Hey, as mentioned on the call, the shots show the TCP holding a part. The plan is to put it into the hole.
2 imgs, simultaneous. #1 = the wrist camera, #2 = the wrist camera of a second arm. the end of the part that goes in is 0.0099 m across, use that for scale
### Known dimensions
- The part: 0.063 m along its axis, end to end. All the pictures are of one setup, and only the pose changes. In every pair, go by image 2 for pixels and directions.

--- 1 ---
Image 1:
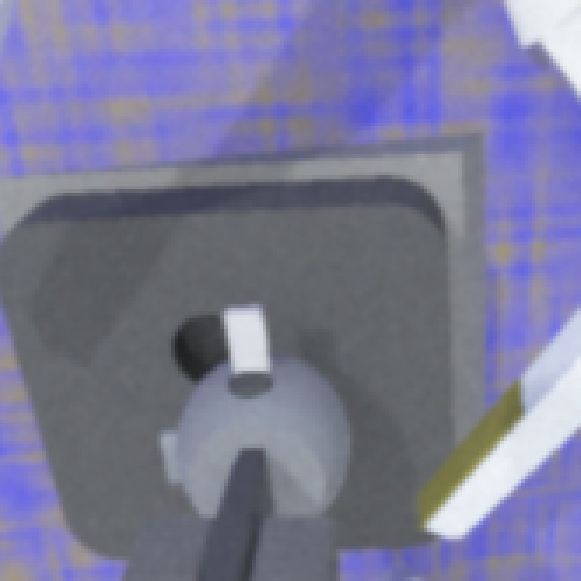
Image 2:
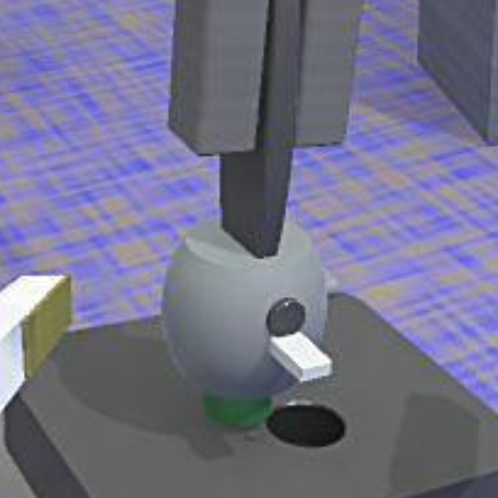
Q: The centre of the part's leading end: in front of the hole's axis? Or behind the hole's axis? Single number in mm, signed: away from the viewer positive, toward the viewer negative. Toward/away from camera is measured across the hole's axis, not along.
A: -0.4
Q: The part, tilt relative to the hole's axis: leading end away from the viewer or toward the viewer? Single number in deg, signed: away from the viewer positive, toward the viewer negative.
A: +1
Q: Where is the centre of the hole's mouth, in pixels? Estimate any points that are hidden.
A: (306, 423)
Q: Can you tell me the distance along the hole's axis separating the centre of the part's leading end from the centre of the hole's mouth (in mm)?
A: 1.6 mm

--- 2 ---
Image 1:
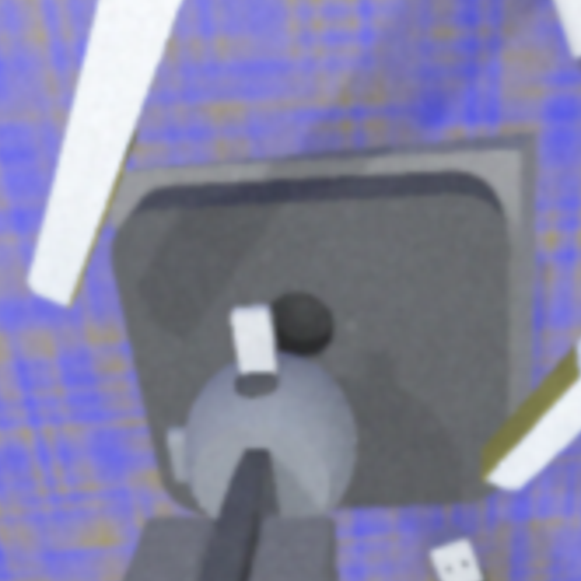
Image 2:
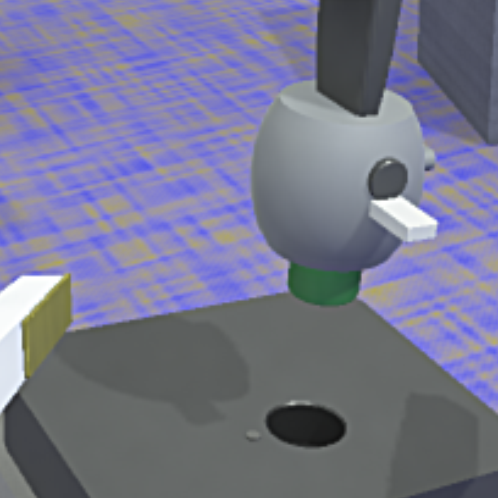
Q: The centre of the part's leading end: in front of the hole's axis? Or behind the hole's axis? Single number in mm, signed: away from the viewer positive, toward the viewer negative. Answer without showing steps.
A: 0.0
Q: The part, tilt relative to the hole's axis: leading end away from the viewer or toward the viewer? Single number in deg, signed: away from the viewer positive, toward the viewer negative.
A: 0
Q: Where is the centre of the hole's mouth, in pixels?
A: (306, 423)
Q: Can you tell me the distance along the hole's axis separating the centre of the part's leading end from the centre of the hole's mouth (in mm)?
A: 22.0 mm

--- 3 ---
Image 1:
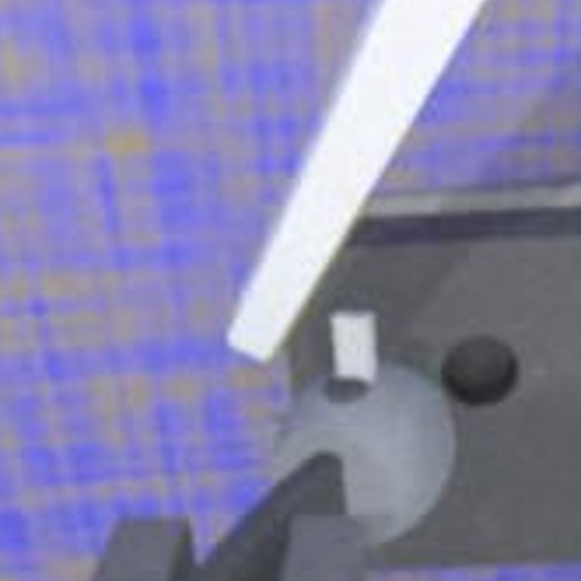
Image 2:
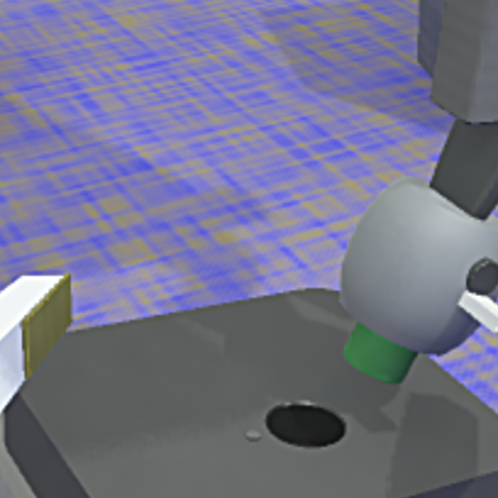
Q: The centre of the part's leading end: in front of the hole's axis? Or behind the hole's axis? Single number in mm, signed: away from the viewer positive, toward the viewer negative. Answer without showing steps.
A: +5.7
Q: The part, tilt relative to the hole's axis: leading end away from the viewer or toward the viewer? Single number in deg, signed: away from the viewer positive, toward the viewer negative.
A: -12
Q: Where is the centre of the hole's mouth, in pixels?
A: (306, 423)
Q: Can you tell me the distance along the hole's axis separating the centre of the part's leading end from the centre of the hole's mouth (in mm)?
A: 7.6 mm

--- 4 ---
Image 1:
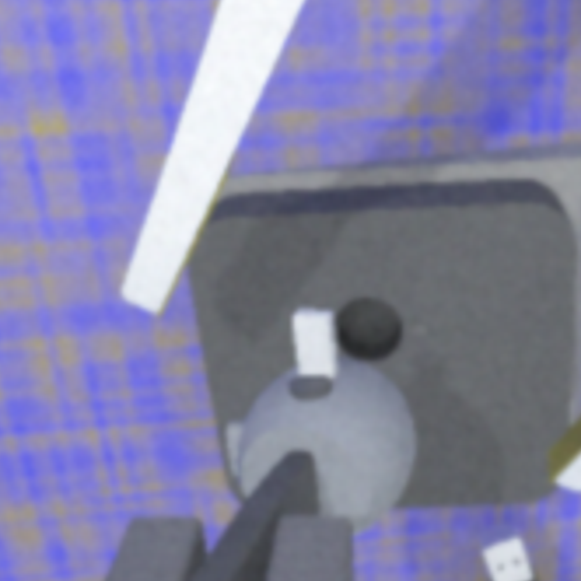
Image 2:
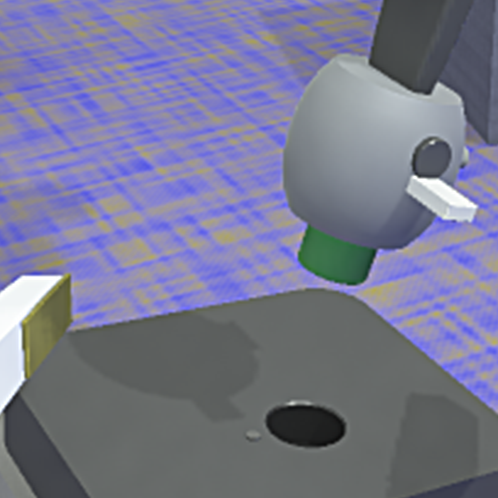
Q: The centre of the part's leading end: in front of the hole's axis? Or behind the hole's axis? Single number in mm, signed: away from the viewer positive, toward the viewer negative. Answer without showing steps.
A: -1.5
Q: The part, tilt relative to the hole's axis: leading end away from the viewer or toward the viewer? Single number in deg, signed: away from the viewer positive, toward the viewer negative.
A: -6
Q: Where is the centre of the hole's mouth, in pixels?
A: (306, 423)
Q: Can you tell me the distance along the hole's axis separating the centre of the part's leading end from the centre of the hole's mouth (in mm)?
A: 26.1 mm
